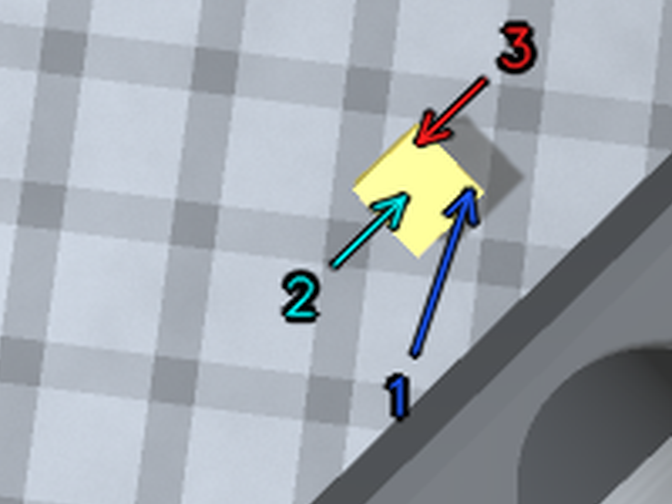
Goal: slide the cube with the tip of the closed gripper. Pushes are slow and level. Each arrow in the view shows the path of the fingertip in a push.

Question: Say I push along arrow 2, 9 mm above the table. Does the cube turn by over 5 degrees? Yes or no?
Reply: No
